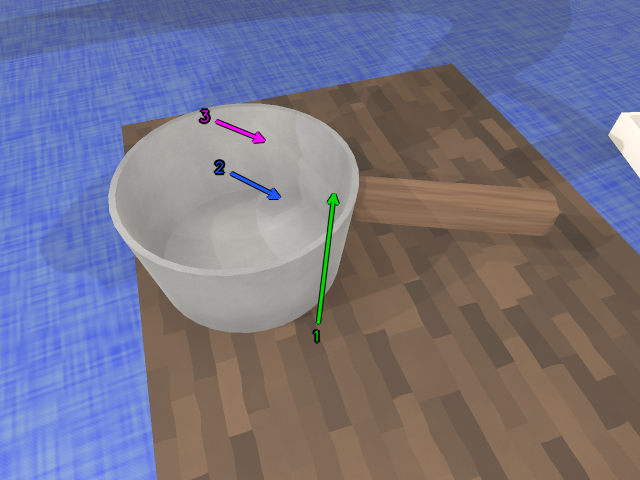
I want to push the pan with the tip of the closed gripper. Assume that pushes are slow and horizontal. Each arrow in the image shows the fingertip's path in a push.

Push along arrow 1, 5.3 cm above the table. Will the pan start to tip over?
No.
